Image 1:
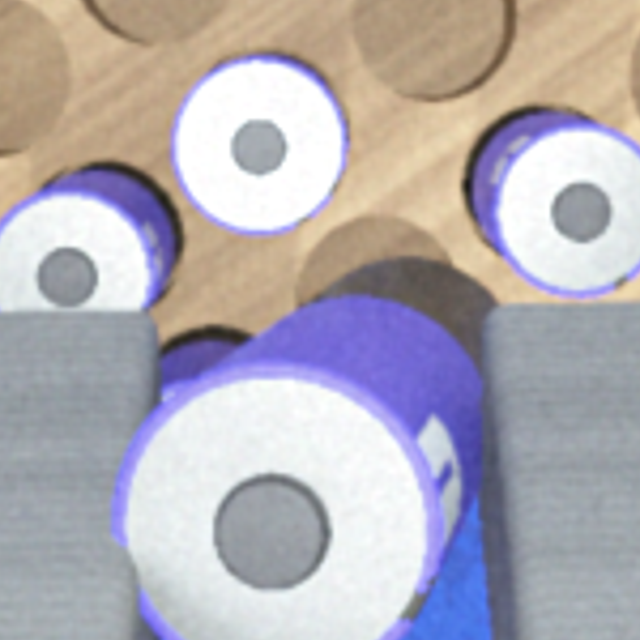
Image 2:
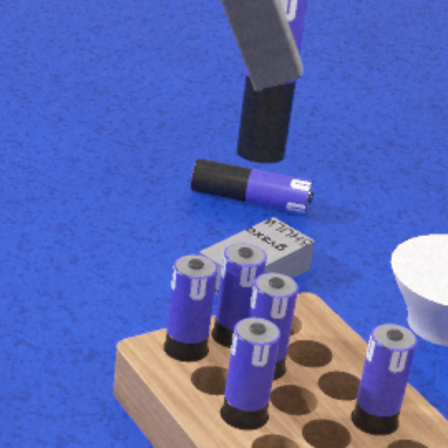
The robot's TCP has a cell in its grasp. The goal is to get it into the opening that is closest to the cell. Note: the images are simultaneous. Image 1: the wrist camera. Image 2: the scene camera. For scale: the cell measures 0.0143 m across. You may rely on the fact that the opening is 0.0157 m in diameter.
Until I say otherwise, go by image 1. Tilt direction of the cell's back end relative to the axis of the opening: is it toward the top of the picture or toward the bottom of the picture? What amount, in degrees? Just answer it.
0.0°

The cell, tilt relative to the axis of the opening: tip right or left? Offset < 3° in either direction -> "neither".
right

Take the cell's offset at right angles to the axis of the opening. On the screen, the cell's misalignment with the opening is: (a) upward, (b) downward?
(a) upward

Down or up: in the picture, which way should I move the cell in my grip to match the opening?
down

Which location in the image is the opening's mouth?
[377, 296]

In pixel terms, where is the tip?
[409, 370]

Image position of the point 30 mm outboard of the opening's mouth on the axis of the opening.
[386, 334]

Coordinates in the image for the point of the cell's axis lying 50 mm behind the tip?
[274, 529]

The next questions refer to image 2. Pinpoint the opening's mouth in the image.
[214, 380]

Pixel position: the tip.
[260, 155]

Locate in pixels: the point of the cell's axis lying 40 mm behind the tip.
[279, 19]

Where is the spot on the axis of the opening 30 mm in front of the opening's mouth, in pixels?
[224, 306]

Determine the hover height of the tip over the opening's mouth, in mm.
84.6 mm

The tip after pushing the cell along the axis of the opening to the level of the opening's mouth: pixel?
[227, 381]

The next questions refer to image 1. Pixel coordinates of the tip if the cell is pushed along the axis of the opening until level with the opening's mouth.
[376, 251]

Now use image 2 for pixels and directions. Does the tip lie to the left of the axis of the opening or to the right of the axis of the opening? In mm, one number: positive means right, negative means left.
+4.3

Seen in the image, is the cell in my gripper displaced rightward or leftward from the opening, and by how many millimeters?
Rightward, 4.3 mm
